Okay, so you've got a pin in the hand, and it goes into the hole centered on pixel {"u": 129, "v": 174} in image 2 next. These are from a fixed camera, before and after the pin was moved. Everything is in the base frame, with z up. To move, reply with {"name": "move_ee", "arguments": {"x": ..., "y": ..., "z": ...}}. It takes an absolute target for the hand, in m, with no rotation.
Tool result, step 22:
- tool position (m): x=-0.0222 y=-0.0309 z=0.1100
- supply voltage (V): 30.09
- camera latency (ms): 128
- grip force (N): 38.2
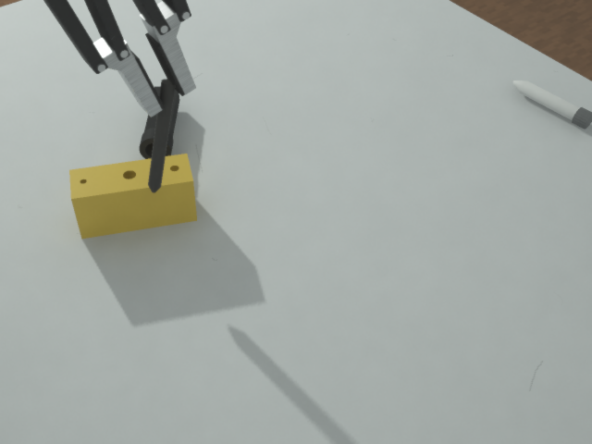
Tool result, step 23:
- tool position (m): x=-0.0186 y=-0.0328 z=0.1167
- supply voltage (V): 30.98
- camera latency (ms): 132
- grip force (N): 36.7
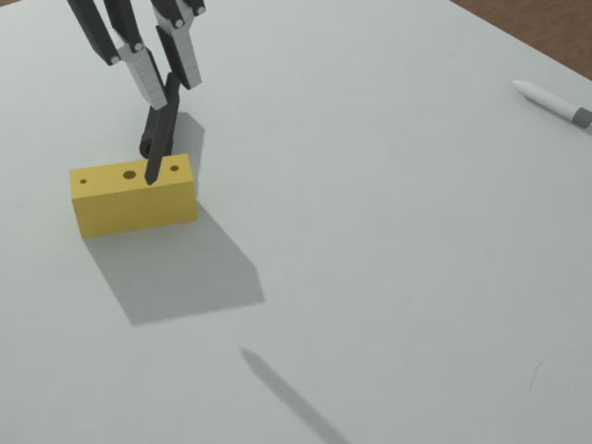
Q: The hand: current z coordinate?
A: 0.1167 m
